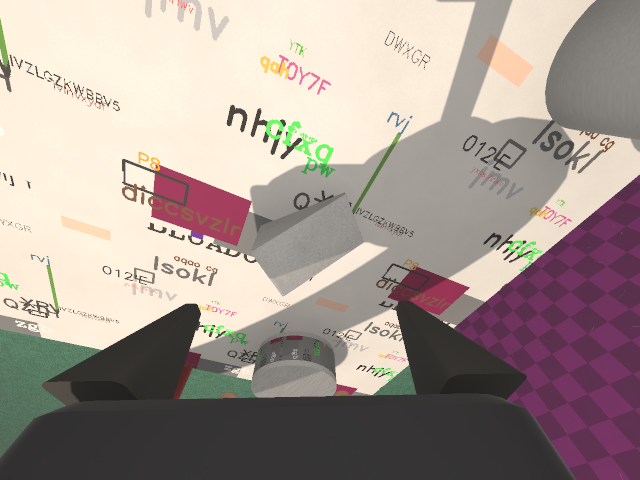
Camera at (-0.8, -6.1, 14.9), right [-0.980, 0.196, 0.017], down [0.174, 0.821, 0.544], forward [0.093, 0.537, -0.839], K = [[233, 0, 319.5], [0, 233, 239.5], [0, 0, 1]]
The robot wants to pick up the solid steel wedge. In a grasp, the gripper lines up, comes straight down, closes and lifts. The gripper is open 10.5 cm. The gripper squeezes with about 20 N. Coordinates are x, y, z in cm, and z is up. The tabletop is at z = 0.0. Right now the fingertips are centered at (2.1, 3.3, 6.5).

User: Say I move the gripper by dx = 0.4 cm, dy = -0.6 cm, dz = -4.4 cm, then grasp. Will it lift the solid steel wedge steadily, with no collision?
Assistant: No.

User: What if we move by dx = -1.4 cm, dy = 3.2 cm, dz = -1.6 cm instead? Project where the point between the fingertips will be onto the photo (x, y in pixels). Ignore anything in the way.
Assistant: (332, 317)

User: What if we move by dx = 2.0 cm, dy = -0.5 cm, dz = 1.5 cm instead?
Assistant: (252, 331)
